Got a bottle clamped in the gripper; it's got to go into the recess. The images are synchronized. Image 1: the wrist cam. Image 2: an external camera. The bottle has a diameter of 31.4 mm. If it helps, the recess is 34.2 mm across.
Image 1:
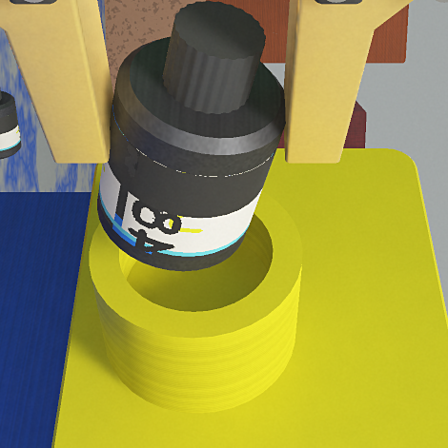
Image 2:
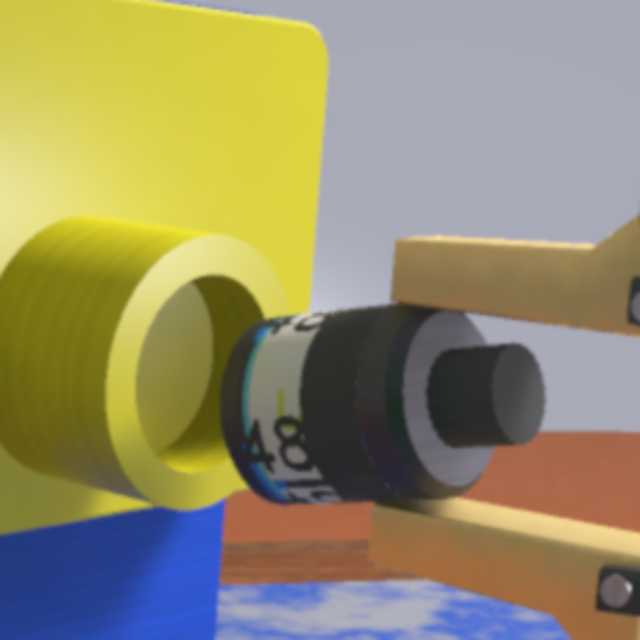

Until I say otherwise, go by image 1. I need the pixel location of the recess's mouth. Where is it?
[196, 249]
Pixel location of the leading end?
[171, 217]
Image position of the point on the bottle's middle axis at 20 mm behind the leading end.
[189, 149]
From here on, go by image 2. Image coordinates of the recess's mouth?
[206, 374]
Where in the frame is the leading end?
[273, 412]
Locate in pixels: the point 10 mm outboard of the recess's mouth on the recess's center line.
[251, 383]
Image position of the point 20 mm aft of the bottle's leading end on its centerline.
[369, 404]
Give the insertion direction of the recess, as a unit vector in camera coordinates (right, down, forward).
[-0.82, -0.18, 0.55]
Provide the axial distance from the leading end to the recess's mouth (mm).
13.3
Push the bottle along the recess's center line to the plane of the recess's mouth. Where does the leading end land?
[213, 399]
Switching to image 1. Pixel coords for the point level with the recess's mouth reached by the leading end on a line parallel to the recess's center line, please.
[175, 257]
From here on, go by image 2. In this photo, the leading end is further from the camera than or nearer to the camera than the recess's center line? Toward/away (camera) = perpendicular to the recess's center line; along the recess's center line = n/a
further
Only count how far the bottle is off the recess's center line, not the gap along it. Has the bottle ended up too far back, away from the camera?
Yes
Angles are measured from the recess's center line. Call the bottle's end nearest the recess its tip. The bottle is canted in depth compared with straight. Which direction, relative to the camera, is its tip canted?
Away from the camera
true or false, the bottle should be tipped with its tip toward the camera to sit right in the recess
true
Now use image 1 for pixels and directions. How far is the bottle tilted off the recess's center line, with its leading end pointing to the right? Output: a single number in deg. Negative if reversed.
-12.7
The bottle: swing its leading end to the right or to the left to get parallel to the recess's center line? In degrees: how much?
12.7 degrees right
